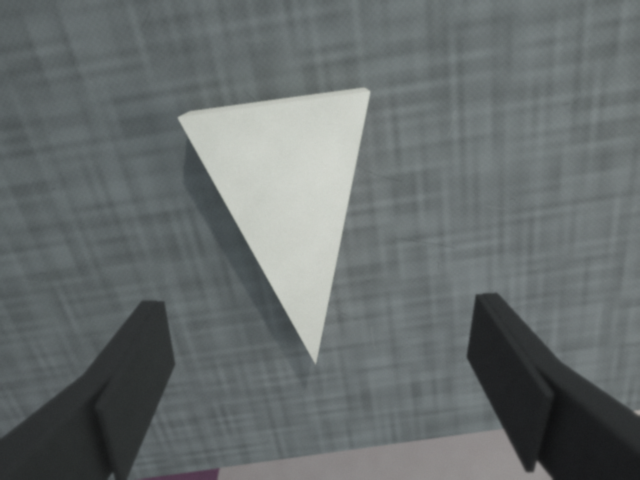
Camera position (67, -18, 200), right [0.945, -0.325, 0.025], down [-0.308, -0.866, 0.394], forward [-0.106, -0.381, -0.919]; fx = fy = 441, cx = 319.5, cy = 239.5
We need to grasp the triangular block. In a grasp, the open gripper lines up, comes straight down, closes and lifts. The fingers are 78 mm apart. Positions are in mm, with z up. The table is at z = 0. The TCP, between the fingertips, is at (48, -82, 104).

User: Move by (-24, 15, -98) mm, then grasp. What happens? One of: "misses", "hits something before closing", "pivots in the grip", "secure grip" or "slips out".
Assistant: hits something before closing

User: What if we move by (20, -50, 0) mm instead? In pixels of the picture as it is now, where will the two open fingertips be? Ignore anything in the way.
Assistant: (307, 447) and (567, 440)

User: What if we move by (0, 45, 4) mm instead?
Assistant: (68, 175) and (435, 169)

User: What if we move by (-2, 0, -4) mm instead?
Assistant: (166, 327) and (456, 320)

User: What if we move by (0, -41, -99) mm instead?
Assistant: (264, 281) and (419, 277)

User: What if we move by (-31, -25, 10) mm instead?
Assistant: (97, 462) and (389, 454)

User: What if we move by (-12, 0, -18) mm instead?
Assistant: (149, 309) and (409, 304)
